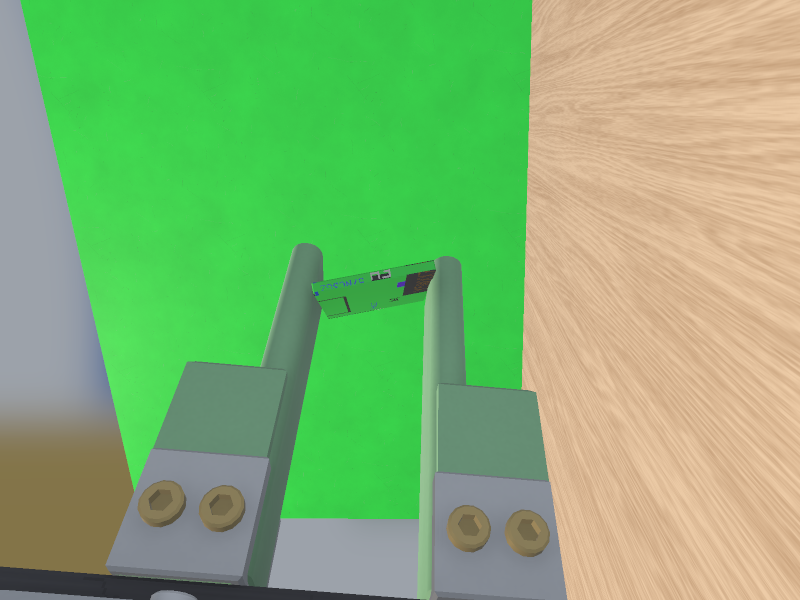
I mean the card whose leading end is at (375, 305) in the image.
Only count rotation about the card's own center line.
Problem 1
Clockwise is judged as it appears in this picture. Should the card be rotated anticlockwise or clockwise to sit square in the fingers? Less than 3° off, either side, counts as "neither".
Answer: clockwise
